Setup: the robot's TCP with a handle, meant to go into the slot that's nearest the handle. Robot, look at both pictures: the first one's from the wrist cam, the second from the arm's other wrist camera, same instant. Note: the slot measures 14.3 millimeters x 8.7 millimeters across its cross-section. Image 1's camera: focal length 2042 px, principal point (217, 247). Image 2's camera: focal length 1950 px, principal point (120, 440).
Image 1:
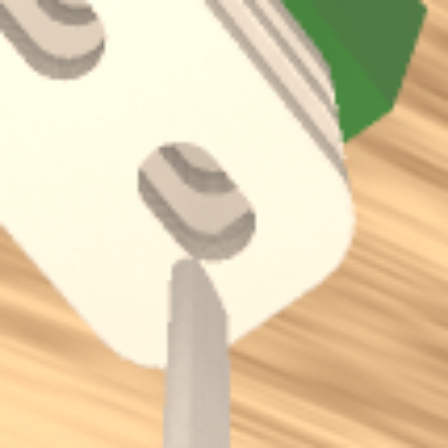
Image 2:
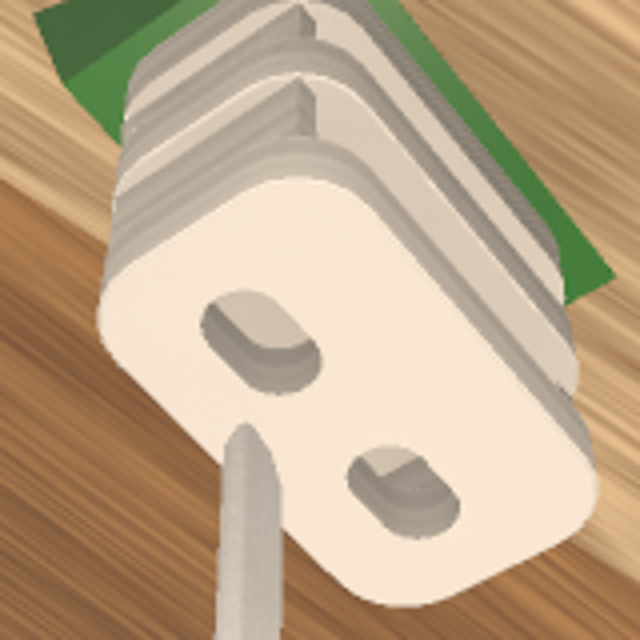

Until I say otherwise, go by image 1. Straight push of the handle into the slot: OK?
Not yet. Twist the handle 9° counterclockwise, as seen from its tail end. Then slide it straight in.
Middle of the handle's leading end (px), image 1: (200, 278)
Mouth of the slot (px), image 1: (196, 202)
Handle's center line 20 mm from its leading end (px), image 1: (198, 371)
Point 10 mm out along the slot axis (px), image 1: (196, 239)
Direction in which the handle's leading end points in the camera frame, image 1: [0.00, -0.38, 0.92]
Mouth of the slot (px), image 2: (261, 343)
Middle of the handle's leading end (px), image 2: (254, 441)
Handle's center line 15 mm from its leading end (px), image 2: (250, 553)
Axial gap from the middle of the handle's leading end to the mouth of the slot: 16.6 mm
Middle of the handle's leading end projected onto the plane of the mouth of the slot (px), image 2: (257, 333)
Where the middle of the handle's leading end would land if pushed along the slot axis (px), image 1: (201, 214)
